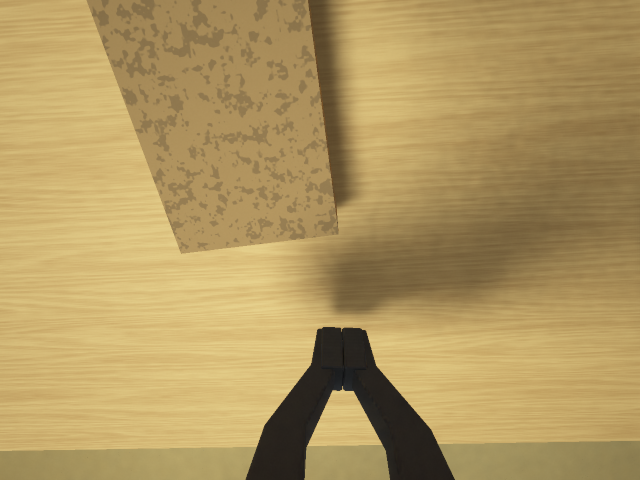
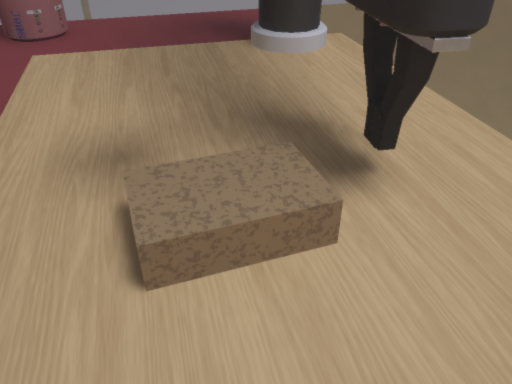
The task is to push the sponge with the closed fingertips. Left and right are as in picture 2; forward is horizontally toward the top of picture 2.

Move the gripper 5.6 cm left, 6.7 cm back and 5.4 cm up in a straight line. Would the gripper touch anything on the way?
No
